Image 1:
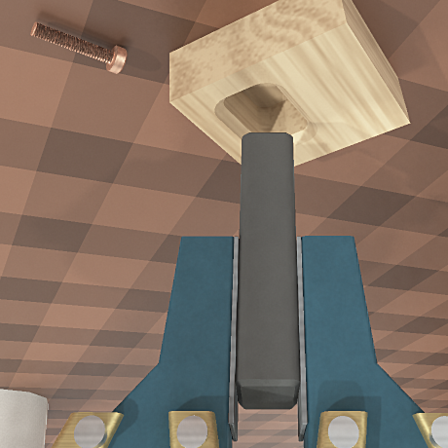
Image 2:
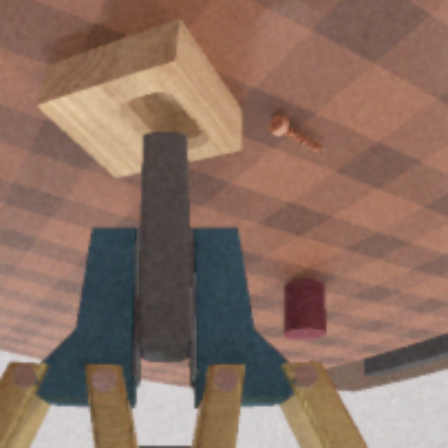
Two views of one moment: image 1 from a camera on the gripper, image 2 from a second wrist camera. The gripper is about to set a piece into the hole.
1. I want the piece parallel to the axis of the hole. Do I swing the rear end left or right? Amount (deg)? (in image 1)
Right, 5 degrees

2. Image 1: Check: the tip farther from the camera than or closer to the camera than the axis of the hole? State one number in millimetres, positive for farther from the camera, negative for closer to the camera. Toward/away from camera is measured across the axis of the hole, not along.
0.4

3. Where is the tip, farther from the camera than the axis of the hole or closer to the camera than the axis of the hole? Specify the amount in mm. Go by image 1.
Farther, 0.4 mm

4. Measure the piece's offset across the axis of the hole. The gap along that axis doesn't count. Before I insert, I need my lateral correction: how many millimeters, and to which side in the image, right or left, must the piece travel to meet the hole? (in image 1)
0.9 mm, right

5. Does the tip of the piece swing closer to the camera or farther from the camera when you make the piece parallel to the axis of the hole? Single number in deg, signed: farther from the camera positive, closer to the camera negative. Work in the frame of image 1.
0

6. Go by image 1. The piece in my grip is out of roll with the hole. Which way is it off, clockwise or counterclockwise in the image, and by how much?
Clockwise, by 29°.

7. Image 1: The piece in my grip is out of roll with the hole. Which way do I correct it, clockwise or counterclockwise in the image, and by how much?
Counterclockwise, by 29°.
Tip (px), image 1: (267,155)
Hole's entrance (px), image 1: (267,121)
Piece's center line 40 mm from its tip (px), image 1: (267,343)
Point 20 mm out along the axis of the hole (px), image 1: (276,199)
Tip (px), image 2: (165,152)
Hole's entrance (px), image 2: (164,124)
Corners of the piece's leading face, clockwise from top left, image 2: (146,132), (183,132), (182,170), (148,170)
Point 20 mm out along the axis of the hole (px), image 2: (157,193)
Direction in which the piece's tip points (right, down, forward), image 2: [0.00, -0.82, 0.57]
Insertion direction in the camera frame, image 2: [0.09, -0.83, 0.55]
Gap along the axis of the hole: 8.6 mm
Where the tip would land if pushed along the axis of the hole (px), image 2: (168,124)
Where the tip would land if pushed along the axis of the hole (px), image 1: (263,122)

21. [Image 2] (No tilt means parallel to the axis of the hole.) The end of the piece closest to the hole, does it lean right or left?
It leans left.

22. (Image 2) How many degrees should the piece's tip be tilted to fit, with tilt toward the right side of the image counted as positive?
5°

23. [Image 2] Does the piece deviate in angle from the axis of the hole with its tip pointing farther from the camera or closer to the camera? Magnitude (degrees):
Farther, 1 degree
